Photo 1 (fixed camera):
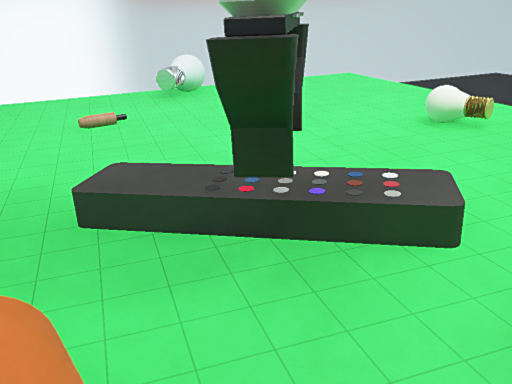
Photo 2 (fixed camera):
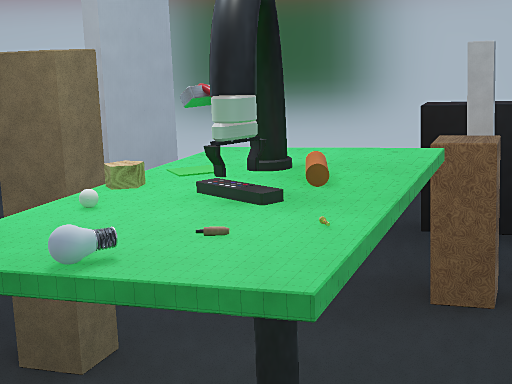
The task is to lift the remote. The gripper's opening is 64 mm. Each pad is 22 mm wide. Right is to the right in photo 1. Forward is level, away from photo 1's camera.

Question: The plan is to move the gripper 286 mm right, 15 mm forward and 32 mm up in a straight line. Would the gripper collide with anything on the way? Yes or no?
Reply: No
